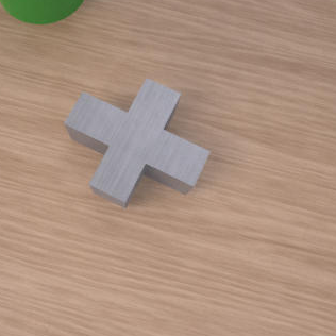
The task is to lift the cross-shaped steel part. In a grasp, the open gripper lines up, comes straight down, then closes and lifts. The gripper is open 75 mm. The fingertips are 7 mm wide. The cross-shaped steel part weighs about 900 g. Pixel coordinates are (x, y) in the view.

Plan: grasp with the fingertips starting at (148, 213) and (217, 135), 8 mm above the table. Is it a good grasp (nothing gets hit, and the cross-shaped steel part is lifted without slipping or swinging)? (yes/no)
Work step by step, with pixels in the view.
Way in: clear.
The fingers overlap it by 22 mm from their tips.
Width at the pads: 27 mm
Once gripped, the pads press on it about 15° from head-on.
Weight: about 900 g
Center of mass: (135, 145), 39 mm horizontally from the middle of where it's gripped
That's more twist than the pads can resist.
Answer: no
